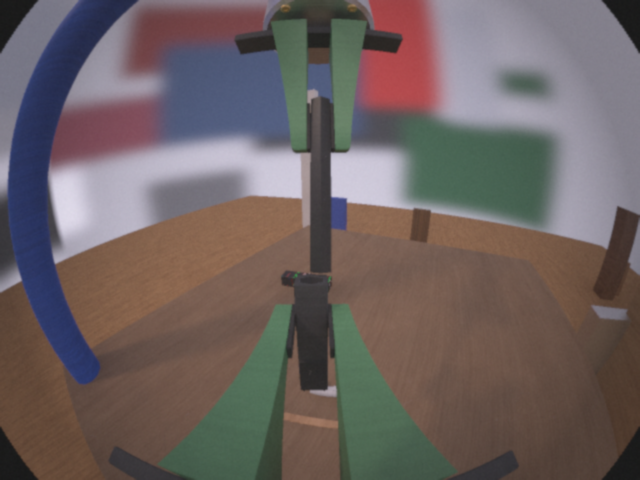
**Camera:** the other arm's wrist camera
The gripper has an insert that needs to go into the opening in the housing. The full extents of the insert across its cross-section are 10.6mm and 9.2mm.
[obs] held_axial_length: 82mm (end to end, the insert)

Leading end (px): (320, 271)
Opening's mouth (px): (311, 279)
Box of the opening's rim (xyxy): [299, 276, 323, 283]
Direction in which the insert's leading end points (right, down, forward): [0.00, 1.00, 0.02]
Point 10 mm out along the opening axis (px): (310, 255)
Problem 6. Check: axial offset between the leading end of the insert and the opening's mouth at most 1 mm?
Yes
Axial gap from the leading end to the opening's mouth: 0.1 cm
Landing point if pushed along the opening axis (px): (320, 273)
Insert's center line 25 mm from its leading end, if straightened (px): (320, 214)
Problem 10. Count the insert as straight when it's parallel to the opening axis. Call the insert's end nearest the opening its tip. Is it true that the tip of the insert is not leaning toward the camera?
No
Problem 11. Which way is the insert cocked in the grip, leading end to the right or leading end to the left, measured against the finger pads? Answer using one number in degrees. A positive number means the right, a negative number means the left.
-1
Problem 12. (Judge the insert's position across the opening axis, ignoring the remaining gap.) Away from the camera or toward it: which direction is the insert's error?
Away from the camera.
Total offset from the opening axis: 1.0 cm
